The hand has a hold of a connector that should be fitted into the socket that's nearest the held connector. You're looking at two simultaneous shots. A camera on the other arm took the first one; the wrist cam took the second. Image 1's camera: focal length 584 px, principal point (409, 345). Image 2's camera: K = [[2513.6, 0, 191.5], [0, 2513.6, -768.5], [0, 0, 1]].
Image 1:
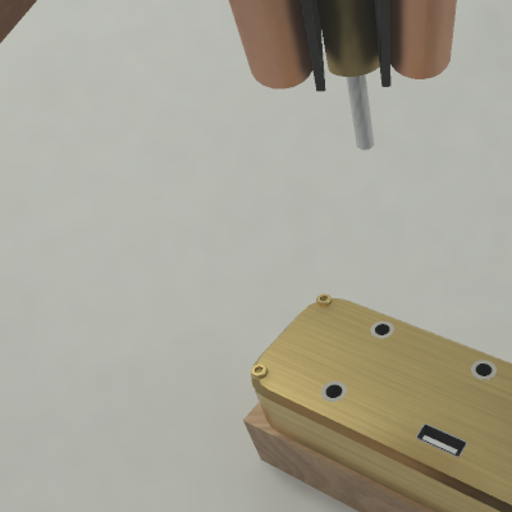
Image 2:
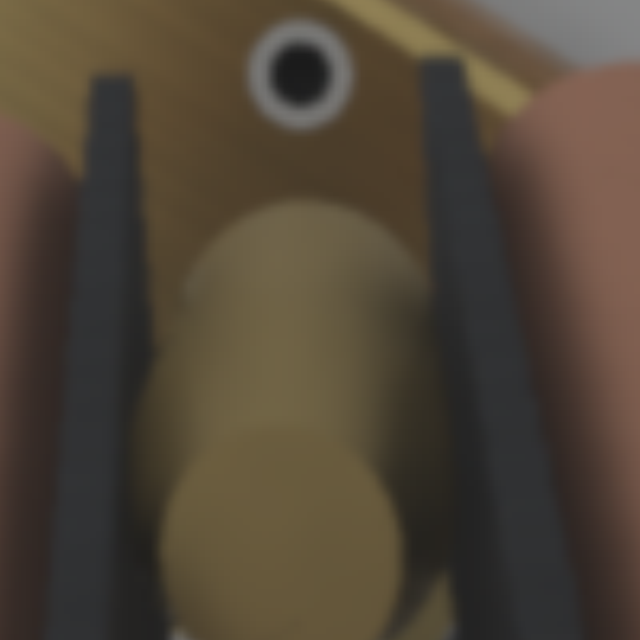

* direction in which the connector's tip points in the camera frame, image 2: [0.07, 0.22, 0.97]

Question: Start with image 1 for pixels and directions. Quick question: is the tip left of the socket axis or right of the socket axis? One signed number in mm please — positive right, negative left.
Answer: +1

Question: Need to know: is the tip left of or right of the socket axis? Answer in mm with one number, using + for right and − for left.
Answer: +1
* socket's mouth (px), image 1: (382, 329)
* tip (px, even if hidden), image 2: (318, 262)

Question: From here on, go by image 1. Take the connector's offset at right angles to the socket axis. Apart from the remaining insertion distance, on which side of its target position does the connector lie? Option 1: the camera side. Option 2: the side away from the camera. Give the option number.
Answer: 1

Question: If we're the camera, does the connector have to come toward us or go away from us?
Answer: away from us
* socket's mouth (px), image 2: (300, 74)
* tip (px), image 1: (365, 147)
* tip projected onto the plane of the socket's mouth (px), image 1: (385, 332)
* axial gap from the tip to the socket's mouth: 62 mm
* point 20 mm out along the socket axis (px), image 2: (300, 113)

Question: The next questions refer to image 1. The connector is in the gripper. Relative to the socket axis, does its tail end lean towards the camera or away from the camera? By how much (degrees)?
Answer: away, 1°
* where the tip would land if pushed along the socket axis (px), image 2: (311, 89)

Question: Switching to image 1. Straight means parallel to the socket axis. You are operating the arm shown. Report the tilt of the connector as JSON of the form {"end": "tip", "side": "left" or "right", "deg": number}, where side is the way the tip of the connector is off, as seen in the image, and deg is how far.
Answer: {"end": "tip", "side": "right", "deg": 2}

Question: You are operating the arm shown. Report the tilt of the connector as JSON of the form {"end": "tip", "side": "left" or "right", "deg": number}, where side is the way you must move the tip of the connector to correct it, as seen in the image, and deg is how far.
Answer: {"end": "tip", "side": "left", "deg": 2}
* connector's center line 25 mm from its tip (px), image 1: (349, 27)
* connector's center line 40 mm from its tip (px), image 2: (289, 487)
